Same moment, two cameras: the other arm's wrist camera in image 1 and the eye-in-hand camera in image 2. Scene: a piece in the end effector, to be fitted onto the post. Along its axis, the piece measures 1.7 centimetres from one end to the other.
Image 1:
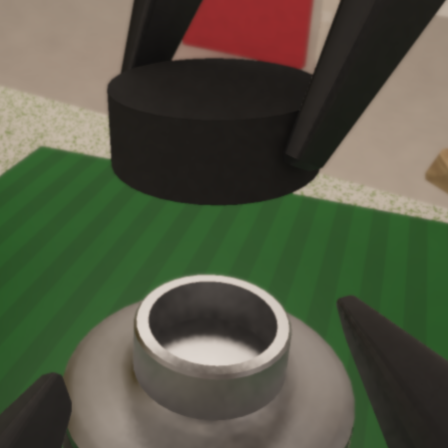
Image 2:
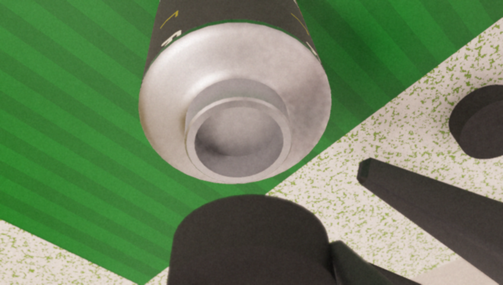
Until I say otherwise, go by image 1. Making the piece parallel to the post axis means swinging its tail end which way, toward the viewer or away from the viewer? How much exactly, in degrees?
toward, 2 degrees
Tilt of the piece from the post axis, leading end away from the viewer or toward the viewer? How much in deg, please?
toward, 2 degrees
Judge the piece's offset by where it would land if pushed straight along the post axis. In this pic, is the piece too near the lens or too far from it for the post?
Too near
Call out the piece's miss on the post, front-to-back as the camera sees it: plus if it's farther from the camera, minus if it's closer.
-2 mm
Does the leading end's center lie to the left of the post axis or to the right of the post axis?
left
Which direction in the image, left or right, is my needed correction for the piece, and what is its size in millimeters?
Right, 2 mm
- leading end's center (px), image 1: x=215, y=159
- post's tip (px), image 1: x=213, y=319
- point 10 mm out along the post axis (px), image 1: x=215, y=286
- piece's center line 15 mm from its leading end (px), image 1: x=216, y=93
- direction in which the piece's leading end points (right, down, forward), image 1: [0.00, 0.92, 0.39]
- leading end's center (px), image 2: x=250, y=248
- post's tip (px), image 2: x=239, y=144
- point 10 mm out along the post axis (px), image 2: x=240, y=162
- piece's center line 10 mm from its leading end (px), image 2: x=251, y=277
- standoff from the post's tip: 45 mm
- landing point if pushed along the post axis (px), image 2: x=241, y=150
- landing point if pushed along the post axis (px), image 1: x=204, y=324
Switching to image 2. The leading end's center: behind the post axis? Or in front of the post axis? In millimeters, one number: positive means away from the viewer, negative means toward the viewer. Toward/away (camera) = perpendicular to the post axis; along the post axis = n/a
3
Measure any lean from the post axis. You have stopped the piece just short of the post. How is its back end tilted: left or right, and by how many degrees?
Left, 4°
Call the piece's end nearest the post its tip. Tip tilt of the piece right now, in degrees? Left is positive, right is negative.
-4°
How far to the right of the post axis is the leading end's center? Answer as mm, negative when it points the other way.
1
